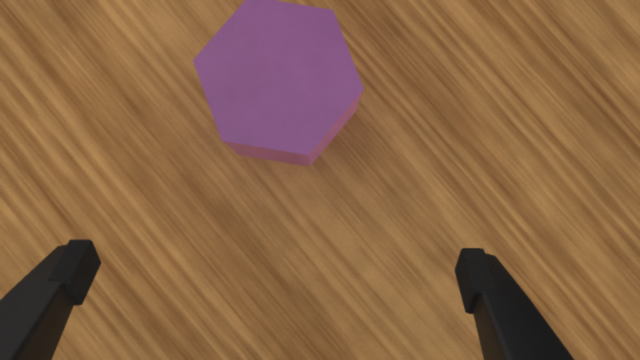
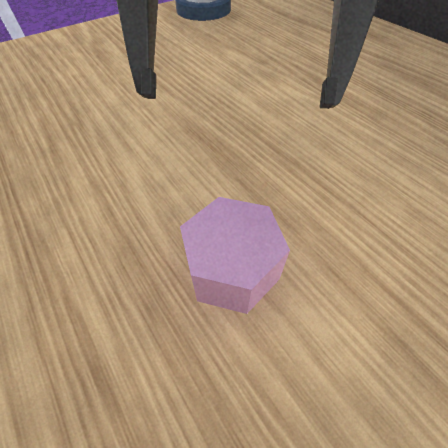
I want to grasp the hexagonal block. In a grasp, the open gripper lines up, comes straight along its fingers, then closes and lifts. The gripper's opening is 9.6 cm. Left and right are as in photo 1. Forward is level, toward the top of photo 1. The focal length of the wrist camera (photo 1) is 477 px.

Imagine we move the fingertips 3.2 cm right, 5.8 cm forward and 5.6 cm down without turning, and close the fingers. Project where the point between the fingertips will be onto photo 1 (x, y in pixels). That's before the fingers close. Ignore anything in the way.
(370, 95)

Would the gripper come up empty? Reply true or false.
true

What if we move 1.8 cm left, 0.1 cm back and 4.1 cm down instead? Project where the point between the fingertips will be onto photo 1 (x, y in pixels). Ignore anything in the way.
(236, 250)

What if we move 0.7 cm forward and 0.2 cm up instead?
(277, 228)

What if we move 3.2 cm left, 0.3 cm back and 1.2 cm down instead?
(171, 261)

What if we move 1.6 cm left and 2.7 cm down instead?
(235, 249)
